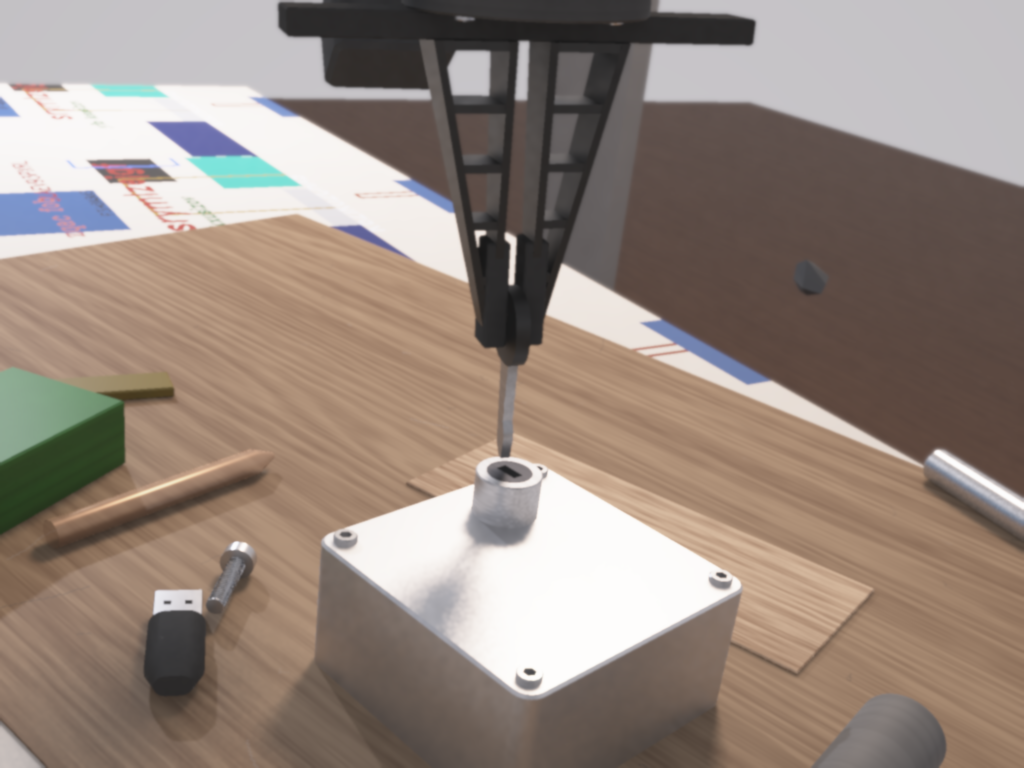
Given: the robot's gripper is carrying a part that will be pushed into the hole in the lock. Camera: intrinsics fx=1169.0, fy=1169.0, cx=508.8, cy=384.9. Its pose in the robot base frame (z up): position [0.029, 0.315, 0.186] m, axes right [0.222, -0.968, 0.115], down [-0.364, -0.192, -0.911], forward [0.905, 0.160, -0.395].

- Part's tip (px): (504, 456)
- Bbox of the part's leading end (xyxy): [498, 454, 510, 458]
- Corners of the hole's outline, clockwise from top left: (496, 468), (505, 465), (522, 475), (514, 478)
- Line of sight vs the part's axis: 64.2 degrees
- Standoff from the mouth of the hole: 2.7 mm
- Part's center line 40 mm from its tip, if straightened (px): (522, 311)
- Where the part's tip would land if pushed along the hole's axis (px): (503, 465)

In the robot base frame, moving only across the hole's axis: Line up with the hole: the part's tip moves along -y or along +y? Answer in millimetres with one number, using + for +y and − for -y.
-2.3

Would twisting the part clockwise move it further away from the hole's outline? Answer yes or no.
Yes

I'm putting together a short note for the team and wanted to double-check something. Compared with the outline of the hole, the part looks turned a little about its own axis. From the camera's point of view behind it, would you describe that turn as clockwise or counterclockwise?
Clockwise

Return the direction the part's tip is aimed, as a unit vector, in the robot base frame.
[0.00, -0.07, -1.00]

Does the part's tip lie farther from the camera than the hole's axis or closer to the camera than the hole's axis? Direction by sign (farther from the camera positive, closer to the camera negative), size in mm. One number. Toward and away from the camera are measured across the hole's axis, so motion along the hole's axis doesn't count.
2.8

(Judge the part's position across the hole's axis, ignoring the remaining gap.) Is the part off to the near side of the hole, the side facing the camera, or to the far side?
far

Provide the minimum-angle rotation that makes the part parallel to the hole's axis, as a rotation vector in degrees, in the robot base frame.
[4, 0, 0]

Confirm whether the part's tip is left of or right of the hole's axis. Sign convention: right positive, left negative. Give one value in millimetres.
-1.9

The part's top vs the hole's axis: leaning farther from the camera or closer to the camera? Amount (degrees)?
Farther, 0.9 degrees

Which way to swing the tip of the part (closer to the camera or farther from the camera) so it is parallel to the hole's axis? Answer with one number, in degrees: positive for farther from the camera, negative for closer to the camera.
0.9

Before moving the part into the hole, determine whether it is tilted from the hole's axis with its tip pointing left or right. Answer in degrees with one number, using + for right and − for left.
3.8

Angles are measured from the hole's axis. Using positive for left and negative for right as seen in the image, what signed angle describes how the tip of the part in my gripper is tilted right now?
-3.8°
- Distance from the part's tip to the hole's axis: 3.4 mm
